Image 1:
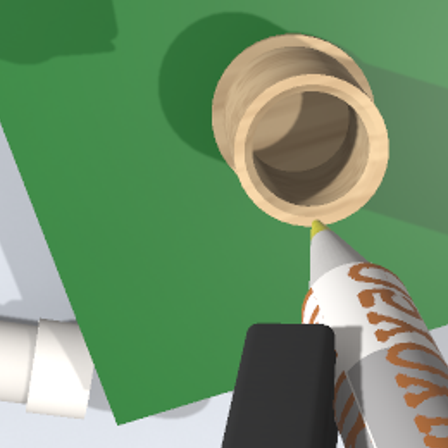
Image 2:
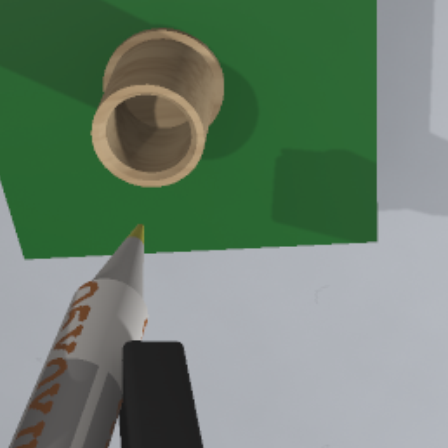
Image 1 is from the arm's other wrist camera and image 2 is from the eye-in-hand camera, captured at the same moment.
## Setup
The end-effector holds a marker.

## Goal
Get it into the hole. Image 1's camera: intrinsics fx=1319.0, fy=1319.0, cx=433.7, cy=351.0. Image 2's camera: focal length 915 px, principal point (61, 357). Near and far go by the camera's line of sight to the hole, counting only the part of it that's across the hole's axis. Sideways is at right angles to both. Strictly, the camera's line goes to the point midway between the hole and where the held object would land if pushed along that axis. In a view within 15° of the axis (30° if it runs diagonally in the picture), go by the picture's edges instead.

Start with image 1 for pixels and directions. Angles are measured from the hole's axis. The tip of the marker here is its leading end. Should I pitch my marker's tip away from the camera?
Yes.
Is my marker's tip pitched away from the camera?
No.
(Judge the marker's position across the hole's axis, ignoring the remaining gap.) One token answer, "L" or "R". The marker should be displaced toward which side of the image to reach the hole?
R
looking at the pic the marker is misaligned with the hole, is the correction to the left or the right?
to the right
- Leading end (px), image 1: (316, 223)
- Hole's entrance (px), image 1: (312, 152)
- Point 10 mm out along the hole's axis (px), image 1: (320, 168)
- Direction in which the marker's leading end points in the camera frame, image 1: [-0.24, -0.46, 0.85]
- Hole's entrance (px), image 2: (147, 137)
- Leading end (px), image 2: (140, 226)
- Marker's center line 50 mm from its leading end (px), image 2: (84, 379)
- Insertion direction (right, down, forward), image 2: [0.23, -0.67, 0.71]
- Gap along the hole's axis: 37 mm
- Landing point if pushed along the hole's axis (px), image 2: (166, 137)
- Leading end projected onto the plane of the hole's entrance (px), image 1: (286, 157)
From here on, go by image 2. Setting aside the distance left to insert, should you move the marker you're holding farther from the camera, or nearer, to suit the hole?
Farther
